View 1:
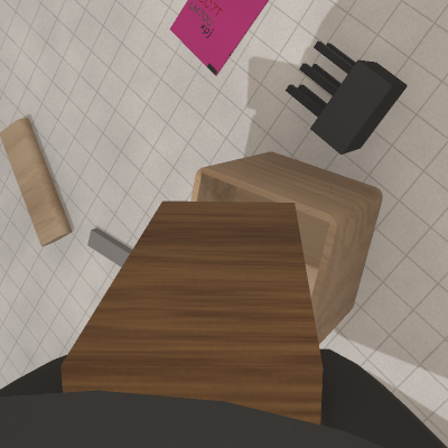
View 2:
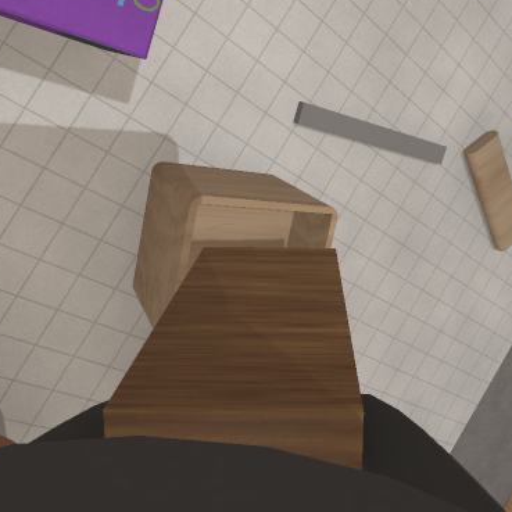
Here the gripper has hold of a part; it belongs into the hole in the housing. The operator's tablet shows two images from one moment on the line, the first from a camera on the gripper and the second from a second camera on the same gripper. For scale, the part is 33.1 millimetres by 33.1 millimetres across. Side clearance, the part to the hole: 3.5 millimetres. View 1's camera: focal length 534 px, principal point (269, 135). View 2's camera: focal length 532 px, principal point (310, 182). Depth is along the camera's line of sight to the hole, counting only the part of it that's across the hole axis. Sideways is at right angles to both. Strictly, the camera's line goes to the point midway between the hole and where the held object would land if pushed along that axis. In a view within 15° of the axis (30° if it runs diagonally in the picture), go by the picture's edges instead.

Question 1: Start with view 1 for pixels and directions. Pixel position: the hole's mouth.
(247, 264)
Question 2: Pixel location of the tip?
(228, 263)
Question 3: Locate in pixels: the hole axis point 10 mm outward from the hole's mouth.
(227, 275)
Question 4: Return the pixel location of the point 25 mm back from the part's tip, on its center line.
(220, 313)
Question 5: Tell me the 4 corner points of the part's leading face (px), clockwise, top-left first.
(162, 200), (294, 202), (291, 323), (165, 322)
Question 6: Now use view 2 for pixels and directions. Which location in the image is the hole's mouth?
(256, 279)
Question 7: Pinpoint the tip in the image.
(270, 309)
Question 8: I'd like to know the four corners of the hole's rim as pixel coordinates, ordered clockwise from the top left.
(198, 203), (332, 214), (303, 342), (171, 351)
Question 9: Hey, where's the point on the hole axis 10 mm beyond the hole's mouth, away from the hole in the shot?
(271, 294)
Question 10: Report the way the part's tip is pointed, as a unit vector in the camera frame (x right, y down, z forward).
[-0.01, -0.19, 0.98]
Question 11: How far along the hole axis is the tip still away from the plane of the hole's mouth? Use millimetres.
10.6 mm
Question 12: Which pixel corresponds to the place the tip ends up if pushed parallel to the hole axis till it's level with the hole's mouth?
(253, 291)
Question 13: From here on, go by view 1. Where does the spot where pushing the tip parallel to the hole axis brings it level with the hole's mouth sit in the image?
(249, 252)
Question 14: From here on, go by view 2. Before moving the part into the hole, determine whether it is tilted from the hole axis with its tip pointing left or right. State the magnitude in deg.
19 deg right
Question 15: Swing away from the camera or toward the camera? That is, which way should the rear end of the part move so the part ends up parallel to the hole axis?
Away
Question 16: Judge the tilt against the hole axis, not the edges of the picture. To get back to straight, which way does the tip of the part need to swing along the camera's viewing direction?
Toward the camera
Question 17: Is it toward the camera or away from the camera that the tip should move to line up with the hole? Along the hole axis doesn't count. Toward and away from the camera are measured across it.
Toward
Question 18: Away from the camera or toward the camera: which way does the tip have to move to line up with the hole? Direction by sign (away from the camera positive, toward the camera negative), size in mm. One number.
-2.4
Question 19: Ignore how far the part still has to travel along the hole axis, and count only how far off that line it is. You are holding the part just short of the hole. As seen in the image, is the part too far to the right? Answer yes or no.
No
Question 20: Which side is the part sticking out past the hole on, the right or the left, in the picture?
left
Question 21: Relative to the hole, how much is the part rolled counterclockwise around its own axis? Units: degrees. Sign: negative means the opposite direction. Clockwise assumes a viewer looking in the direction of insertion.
+11
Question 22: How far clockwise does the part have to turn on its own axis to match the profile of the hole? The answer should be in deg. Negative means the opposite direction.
+11
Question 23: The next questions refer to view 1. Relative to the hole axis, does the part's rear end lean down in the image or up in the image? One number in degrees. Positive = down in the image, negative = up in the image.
+20
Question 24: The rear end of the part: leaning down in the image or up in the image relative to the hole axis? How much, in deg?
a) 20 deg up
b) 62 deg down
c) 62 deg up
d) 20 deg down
d
